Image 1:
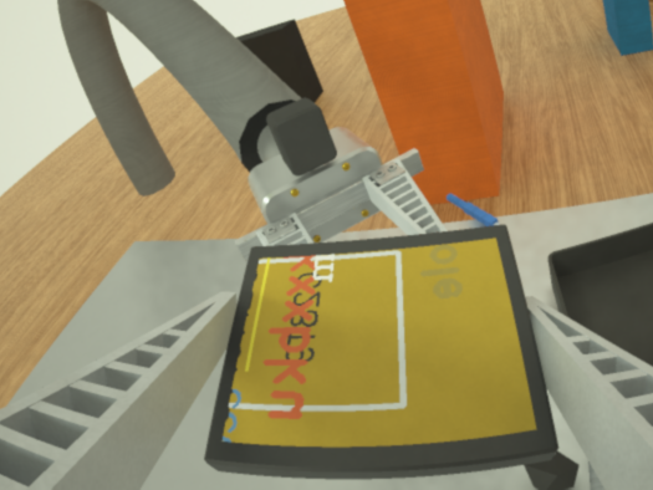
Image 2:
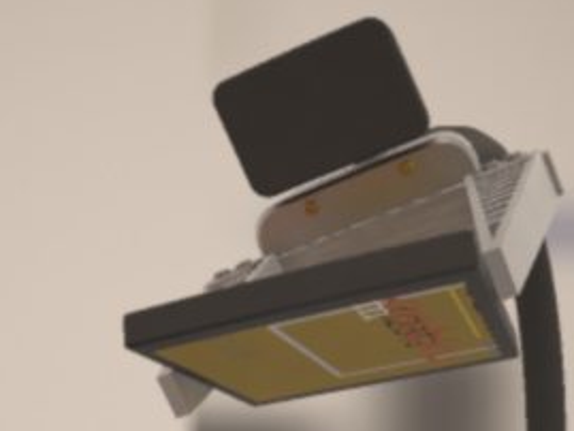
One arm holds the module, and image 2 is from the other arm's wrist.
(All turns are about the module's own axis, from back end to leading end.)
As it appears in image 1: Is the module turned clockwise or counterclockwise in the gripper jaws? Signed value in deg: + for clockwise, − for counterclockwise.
-8.5
